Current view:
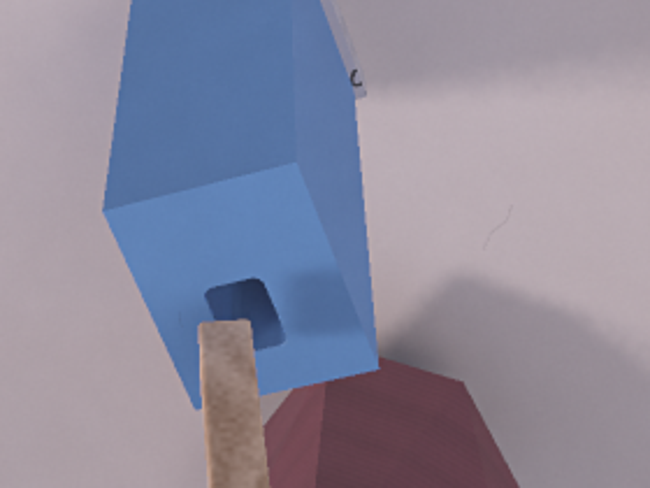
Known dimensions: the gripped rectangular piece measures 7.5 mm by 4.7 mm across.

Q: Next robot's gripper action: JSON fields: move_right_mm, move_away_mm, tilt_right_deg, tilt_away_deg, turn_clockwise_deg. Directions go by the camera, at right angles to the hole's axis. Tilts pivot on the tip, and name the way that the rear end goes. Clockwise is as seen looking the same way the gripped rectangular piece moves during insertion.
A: {"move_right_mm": 1.9, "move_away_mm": 0.8, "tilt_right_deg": -5, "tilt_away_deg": 2, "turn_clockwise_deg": -18}
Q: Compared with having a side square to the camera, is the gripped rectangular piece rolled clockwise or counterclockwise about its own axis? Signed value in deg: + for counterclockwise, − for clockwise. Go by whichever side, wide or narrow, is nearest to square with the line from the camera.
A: -3
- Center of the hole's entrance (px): (246, 317)
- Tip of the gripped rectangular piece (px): (225, 353)
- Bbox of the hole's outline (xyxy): [202, 276, 289, 357]
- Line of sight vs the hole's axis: 43°
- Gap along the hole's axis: 5.4 mm
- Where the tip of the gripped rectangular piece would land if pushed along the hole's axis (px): (226, 310)
